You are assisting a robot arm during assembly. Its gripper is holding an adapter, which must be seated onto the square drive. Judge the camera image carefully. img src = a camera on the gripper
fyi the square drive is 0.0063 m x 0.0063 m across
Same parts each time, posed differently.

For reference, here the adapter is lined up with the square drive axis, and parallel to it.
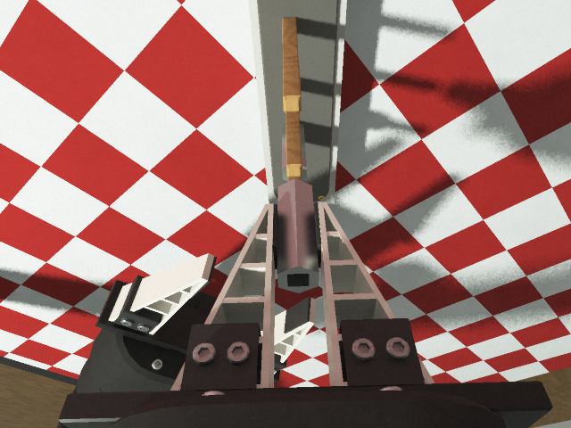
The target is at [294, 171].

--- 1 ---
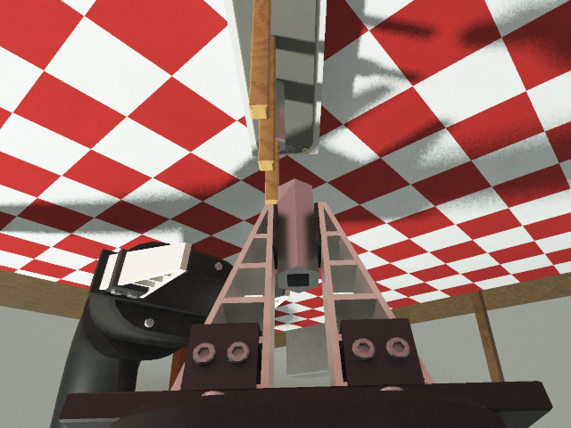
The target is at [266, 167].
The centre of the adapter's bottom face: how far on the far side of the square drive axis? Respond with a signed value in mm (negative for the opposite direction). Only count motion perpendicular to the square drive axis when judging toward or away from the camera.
-0.3
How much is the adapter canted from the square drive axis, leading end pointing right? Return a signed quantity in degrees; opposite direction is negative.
0
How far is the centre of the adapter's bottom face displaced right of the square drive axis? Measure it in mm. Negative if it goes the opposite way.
10.9
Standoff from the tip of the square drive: 11.9 mm

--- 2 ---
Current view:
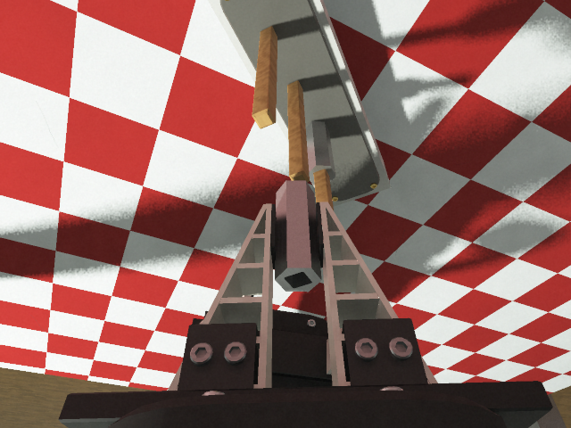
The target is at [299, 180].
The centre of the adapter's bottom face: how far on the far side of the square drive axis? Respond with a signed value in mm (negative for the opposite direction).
0.1
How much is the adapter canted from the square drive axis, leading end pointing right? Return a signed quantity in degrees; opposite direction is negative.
0
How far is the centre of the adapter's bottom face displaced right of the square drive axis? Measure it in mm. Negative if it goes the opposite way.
-1.8
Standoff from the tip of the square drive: 6.9 mm

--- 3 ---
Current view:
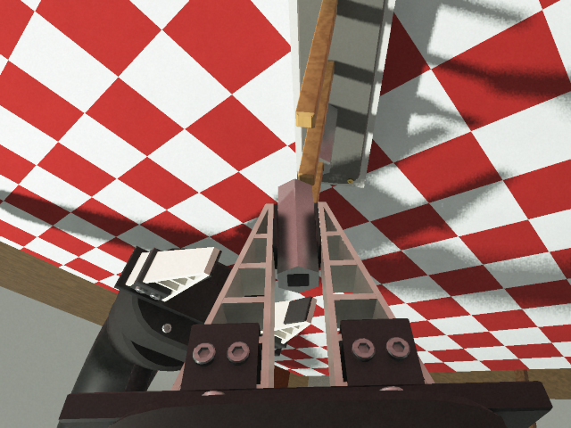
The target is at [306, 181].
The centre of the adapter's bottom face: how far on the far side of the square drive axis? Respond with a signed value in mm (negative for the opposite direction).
0.7
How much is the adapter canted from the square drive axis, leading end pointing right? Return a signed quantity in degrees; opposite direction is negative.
-9
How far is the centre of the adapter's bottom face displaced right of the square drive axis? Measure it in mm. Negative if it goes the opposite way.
-3.2
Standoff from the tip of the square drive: 5.8 mm

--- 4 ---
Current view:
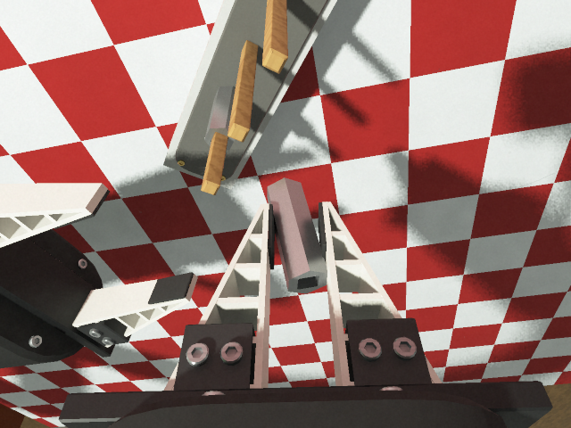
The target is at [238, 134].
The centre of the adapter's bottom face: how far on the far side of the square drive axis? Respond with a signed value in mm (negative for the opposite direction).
17.0
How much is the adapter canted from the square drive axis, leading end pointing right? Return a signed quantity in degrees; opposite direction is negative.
-11
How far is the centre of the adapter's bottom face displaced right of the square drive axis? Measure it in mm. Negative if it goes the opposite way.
17.8
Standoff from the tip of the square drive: 9.7 mm

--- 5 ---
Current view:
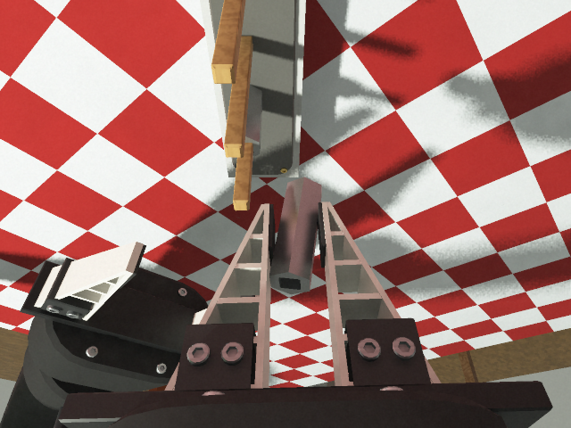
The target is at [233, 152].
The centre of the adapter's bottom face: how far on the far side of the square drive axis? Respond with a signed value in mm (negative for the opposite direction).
14.9
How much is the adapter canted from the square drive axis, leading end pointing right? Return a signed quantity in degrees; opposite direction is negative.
9
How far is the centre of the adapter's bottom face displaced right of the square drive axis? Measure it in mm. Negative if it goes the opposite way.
25.9
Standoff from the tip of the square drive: 2.9 mm

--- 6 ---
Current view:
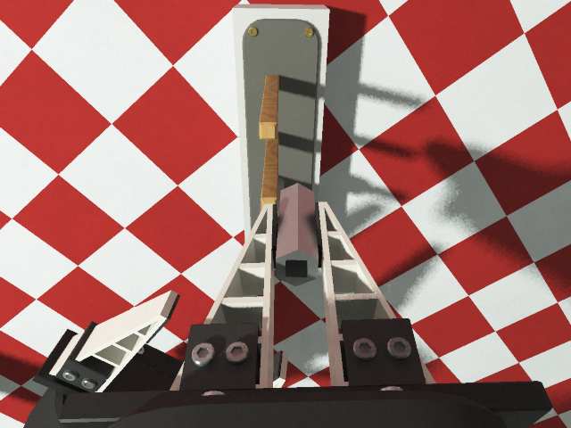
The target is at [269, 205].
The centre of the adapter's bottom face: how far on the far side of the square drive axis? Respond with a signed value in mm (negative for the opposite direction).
-3.2
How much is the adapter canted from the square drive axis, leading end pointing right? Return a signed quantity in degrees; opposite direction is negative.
2
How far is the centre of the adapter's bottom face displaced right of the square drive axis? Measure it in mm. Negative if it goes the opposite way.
10.6
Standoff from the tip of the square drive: 0.5 mm

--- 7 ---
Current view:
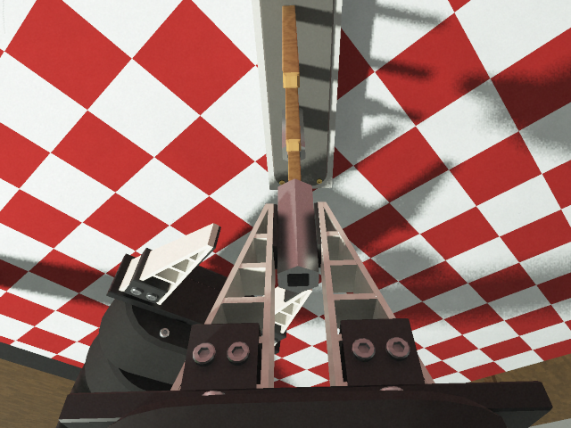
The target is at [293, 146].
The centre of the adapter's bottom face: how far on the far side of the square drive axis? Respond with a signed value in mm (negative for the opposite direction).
0.0
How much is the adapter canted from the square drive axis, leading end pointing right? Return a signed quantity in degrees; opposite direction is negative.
0
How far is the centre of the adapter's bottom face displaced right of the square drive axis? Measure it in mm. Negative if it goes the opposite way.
0.0
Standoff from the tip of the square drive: 29.4 mm
